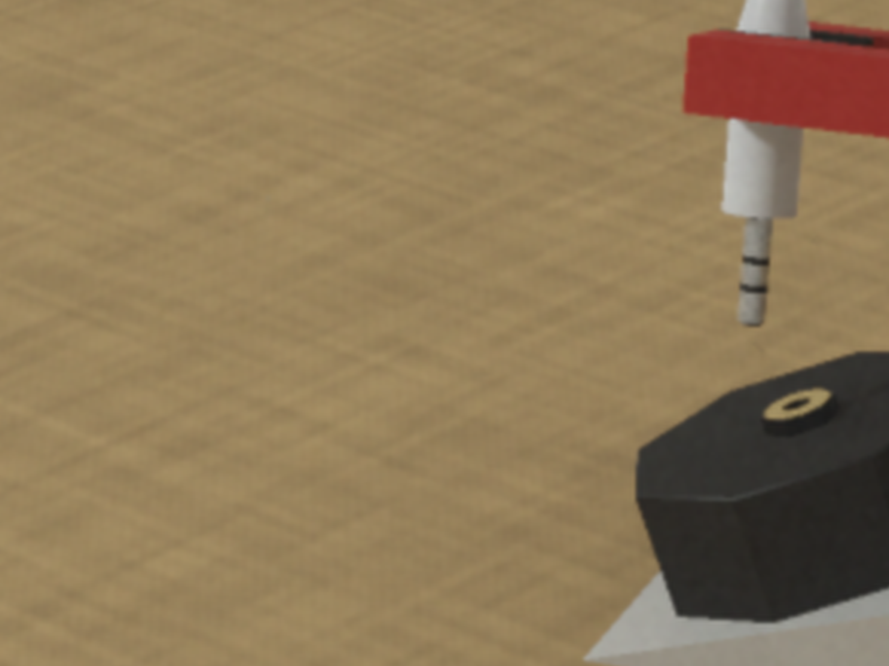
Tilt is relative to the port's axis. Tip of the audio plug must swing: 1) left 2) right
2
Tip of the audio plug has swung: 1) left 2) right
1
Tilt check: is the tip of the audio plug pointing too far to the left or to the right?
left
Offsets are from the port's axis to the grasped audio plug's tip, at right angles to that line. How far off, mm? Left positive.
2.3 mm
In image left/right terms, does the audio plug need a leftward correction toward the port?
No
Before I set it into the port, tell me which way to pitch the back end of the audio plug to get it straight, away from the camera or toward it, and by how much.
Toward the camera by 6.5°
